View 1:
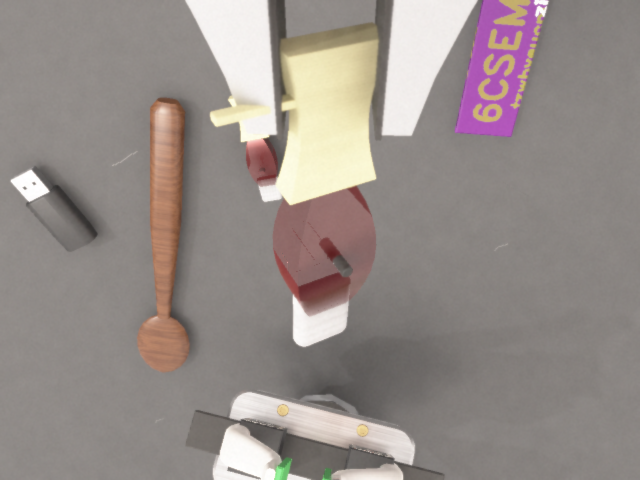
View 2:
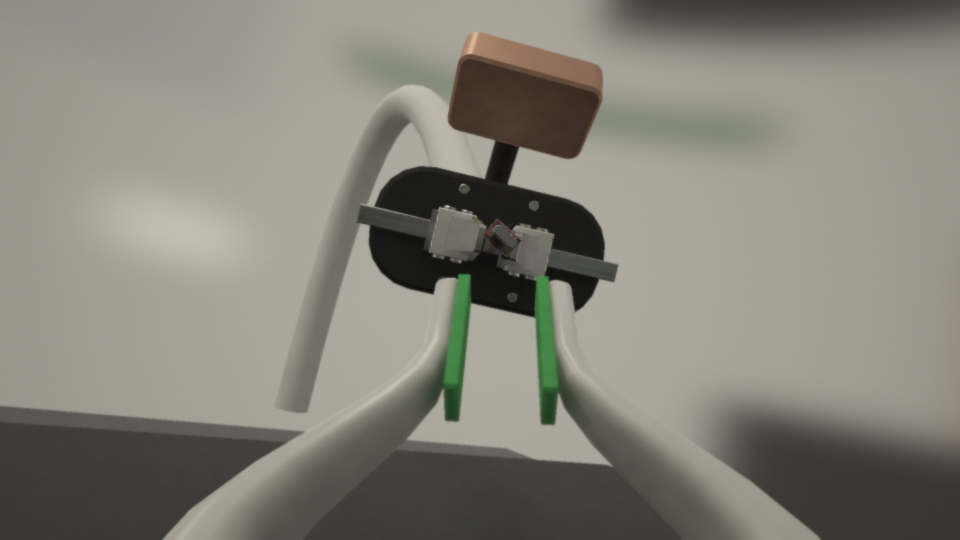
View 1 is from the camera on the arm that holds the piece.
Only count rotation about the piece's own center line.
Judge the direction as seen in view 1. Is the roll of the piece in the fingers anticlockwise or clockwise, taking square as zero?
anticlockwise
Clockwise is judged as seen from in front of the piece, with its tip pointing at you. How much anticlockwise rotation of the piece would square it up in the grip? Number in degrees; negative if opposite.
29
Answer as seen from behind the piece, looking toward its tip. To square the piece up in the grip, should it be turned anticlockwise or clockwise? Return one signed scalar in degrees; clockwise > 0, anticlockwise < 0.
29
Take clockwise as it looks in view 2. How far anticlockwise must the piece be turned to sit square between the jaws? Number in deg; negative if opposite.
29
